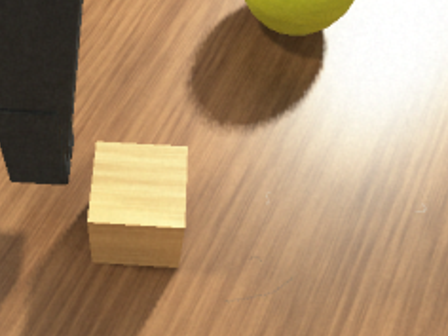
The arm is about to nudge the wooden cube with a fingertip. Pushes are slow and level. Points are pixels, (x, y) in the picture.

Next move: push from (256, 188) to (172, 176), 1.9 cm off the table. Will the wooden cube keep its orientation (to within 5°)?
No.
